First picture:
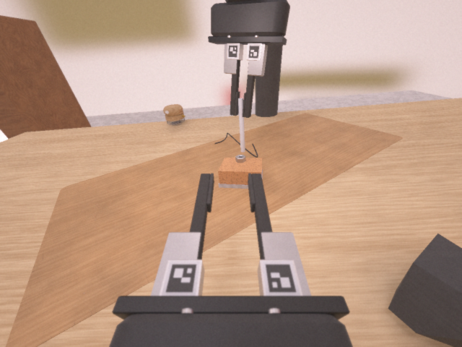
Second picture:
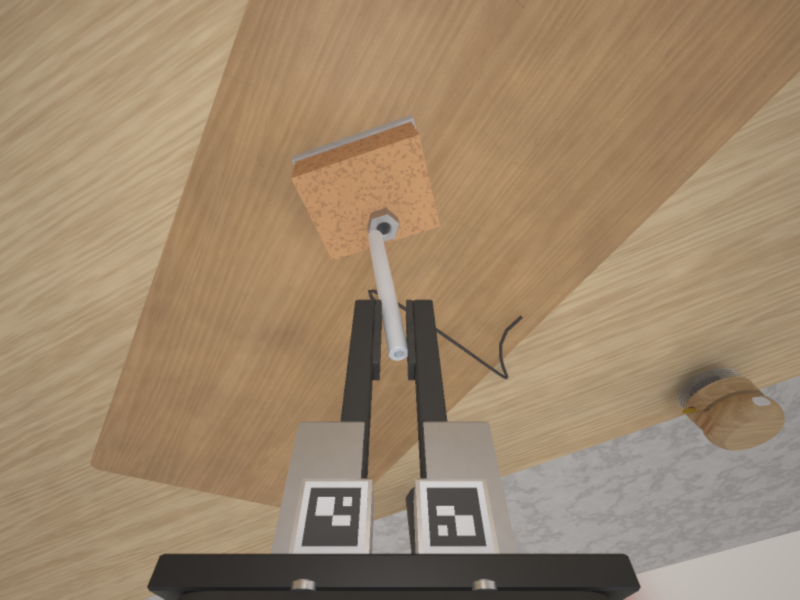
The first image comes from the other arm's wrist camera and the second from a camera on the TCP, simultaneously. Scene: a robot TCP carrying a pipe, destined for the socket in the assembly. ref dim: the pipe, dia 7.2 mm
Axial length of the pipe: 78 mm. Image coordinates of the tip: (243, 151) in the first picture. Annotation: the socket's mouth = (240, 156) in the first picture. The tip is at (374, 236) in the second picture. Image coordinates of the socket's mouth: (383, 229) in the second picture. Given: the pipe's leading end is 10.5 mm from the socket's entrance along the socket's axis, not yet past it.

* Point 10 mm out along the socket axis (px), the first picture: (240, 150)
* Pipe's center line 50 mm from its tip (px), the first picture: (241, 119)
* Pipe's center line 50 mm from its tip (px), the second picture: (388, 301)
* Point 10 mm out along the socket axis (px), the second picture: (385, 239)
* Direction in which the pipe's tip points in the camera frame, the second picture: [-0.15, -0.65, 0.74]
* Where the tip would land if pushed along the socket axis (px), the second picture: (373, 226)
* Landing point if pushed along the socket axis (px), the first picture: (243, 157)
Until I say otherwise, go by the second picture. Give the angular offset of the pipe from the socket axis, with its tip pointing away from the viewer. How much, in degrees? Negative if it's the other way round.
-1
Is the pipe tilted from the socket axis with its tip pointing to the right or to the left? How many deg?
Left, 1 degree
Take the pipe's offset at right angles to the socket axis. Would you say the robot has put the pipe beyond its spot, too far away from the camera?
No
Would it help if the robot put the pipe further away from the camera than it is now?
Yes
